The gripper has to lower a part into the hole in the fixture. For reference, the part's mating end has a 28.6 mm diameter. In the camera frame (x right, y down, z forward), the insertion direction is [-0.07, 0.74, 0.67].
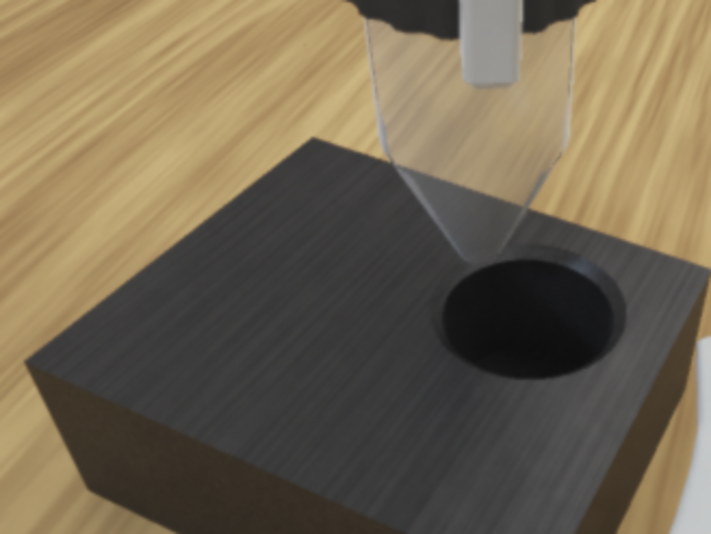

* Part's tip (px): (479, 249)
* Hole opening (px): (529, 306)
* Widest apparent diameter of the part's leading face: 42 px
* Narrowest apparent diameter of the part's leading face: 29 px
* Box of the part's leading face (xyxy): [458, 234, 500, 264]
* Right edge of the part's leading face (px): (500, 249)
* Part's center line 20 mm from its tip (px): (476, 157)
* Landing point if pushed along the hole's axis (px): (479, 271)
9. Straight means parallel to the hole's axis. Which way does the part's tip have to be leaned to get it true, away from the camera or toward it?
Toward
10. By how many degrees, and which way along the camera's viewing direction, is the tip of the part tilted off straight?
4.9° away from the camera
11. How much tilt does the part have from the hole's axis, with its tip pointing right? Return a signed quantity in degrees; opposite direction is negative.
1.0
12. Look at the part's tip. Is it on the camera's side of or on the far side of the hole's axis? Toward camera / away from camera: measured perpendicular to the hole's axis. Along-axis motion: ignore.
Far side
